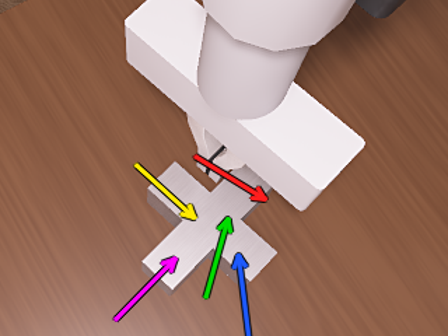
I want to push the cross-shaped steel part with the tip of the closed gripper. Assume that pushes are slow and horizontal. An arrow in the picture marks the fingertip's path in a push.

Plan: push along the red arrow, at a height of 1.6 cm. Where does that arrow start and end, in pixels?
From [195, 156] to [264, 199]

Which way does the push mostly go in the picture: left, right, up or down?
right

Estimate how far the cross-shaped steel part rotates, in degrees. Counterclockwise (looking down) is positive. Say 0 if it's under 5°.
-37
